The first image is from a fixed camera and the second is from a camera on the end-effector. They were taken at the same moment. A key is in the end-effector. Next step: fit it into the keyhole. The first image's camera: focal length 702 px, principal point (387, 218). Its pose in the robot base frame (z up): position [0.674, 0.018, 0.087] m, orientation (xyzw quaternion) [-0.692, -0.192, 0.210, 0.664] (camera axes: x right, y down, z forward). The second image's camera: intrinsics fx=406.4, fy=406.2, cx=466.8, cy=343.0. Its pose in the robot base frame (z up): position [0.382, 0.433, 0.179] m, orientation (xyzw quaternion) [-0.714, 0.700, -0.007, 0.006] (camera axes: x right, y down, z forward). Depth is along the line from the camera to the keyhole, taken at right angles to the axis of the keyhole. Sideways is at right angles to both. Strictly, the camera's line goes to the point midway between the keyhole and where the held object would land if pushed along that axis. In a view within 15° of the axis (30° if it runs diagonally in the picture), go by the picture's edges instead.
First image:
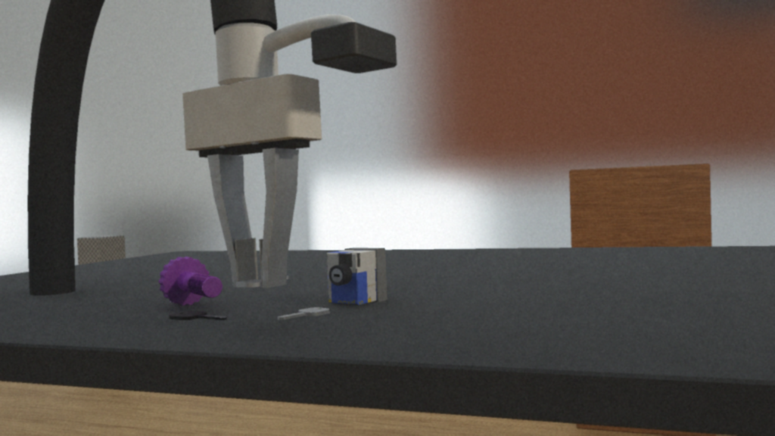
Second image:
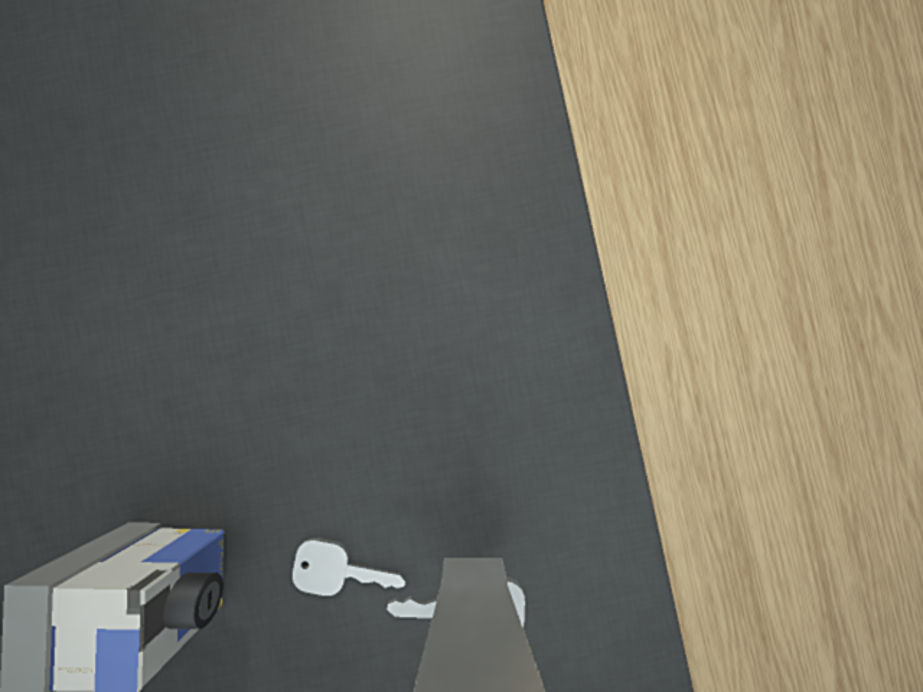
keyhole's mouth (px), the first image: (336, 275)
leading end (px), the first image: (287, 277)
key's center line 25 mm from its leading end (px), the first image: (266, 281)
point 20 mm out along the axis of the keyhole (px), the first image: (323, 278)
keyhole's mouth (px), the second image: (209, 600)
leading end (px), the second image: (388, 605)
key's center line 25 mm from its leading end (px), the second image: (453, 608)
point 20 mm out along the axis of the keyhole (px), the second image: (260, 601)
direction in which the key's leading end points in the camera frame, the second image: [-1.00, -0.04, 0.00]
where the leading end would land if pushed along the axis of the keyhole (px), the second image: (198, 601)
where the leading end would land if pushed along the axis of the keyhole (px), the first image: (339, 268)
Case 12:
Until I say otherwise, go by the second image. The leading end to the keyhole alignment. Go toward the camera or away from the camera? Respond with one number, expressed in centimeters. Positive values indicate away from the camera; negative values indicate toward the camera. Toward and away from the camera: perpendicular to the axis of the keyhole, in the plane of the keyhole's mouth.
0.8
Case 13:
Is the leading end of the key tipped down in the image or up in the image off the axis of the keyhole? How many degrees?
1° up
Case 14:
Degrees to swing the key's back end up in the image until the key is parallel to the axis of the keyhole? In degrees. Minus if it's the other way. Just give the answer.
1
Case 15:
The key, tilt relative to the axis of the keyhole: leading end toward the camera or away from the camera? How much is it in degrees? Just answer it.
1° toward
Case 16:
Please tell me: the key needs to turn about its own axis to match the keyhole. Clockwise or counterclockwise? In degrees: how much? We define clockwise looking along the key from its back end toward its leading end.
Unclear from this view: probably between 12° clockwise and 21° counterclockwise. A closer look or another angle would help.
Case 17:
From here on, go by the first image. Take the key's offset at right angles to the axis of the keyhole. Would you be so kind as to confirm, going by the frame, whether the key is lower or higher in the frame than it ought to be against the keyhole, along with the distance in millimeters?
Higher, 6 mm
